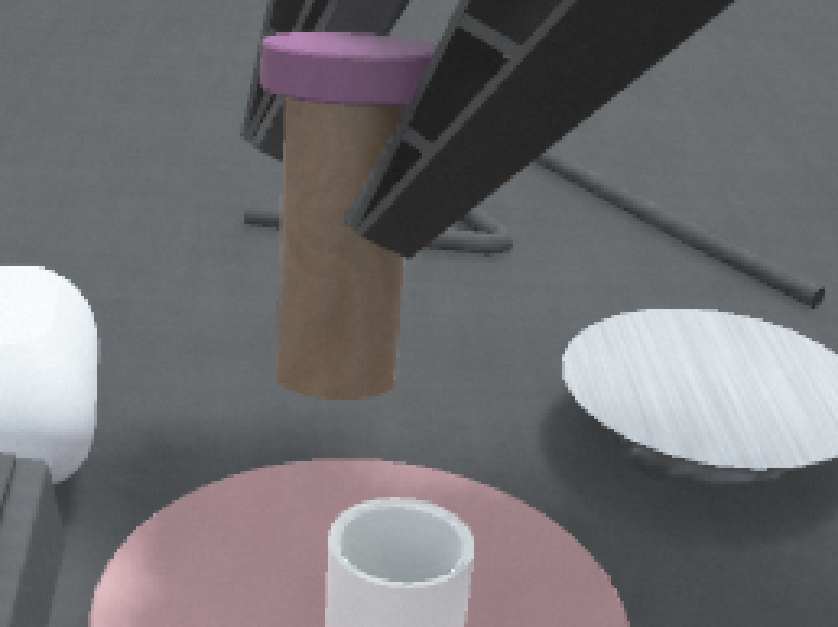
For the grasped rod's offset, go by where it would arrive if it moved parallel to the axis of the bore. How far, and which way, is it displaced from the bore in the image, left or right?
13.5 mm left
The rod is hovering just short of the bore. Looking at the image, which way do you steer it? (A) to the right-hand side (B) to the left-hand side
A
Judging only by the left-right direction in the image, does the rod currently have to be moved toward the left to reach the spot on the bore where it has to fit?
No
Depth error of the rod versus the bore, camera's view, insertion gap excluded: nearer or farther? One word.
farther
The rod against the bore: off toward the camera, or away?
away
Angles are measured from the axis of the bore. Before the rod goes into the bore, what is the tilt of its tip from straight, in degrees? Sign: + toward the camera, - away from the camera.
+11.0°
